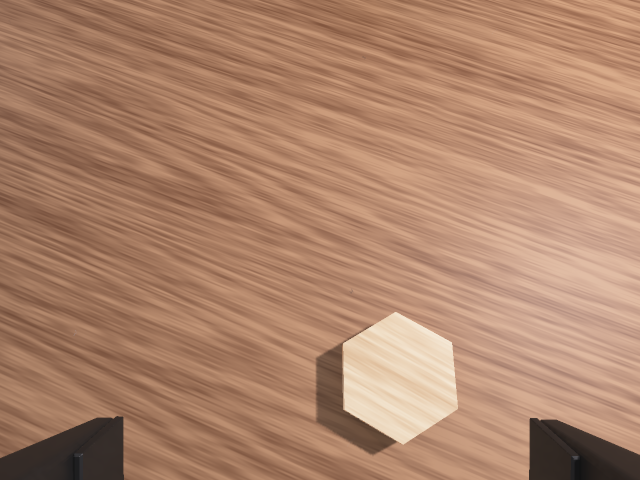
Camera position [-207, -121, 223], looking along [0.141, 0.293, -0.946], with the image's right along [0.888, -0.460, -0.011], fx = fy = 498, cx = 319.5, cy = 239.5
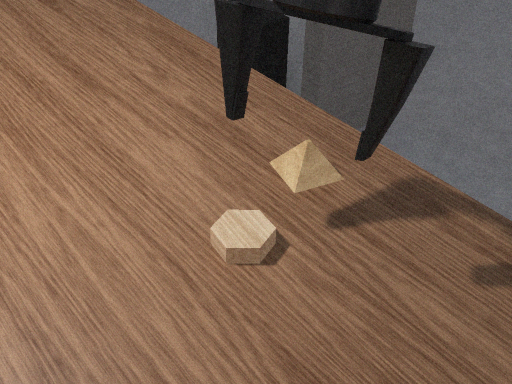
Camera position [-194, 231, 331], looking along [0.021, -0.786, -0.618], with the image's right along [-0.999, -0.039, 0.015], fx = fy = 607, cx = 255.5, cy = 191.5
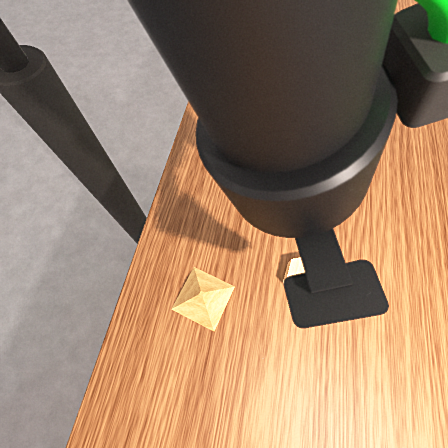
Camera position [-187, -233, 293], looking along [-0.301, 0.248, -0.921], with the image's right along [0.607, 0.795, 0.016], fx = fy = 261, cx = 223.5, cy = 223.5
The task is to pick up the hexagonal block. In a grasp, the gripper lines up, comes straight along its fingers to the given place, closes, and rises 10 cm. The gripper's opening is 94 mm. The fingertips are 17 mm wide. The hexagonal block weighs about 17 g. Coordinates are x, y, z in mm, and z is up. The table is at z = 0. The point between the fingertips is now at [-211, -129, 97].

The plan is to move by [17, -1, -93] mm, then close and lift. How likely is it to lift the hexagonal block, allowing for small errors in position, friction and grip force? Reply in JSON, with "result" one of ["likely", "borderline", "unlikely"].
{"result": "borderline"}
